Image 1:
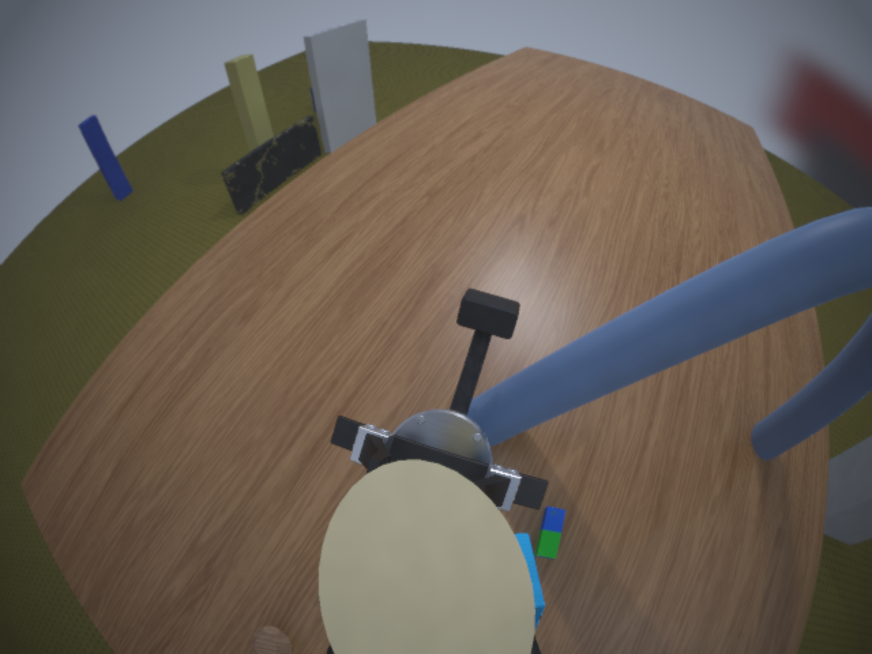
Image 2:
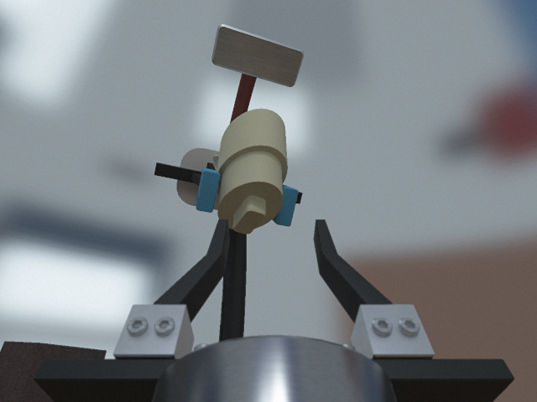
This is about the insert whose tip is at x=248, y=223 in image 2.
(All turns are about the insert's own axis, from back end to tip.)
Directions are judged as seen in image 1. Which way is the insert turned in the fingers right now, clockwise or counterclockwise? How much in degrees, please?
counterclockwise, 9.7 degrees

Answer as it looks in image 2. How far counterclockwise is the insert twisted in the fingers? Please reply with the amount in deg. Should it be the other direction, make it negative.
-9.7

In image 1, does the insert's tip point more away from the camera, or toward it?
away
